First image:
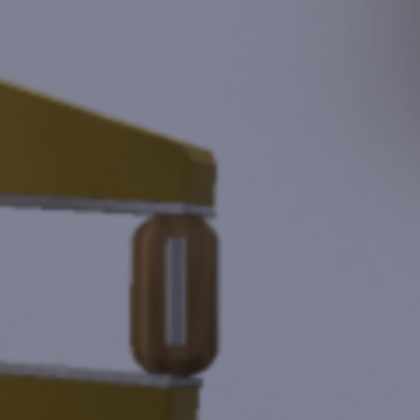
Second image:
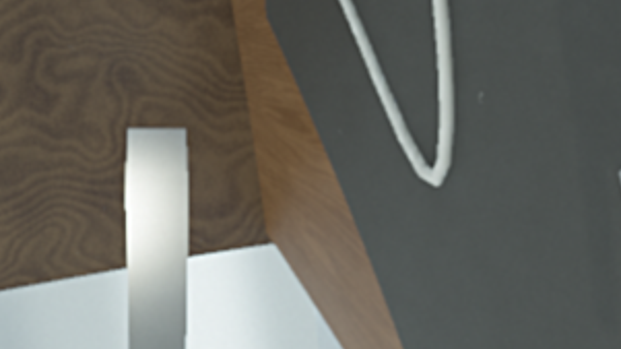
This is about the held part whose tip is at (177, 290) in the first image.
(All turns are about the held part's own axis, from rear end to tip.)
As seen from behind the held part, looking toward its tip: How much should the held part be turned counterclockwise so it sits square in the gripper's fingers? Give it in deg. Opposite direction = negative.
+5
